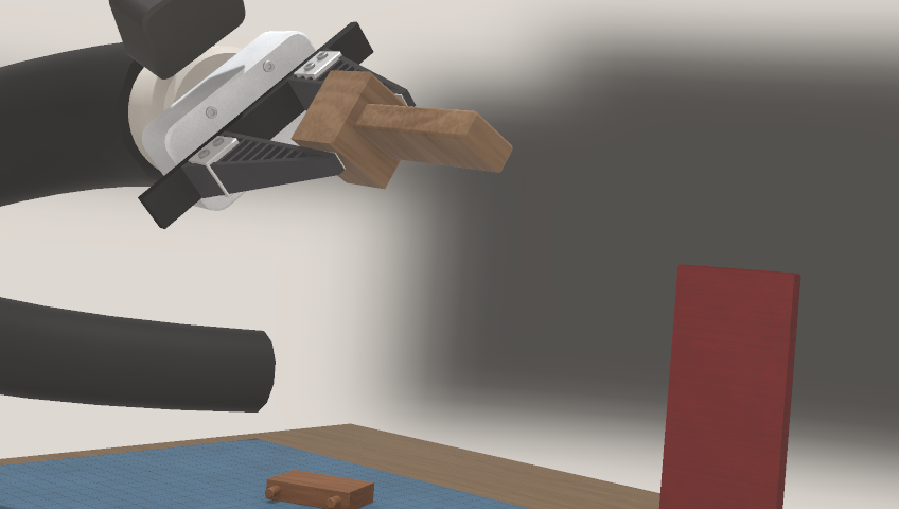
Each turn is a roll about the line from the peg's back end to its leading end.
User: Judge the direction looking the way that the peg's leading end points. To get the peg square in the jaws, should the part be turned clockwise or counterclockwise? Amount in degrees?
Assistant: 20° counterclockwise

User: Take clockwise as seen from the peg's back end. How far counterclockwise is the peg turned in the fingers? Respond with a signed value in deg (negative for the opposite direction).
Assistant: -20

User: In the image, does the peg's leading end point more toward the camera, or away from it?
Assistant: toward

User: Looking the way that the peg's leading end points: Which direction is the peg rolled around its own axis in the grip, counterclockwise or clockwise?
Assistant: clockwise
